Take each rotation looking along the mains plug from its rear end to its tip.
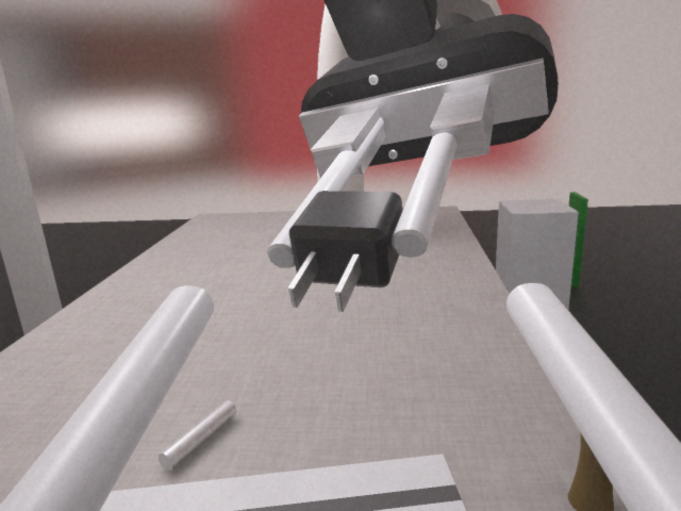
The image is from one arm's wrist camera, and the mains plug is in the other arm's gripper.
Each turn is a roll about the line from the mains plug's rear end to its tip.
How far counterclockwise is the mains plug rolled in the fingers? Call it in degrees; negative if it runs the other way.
10
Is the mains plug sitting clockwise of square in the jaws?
no
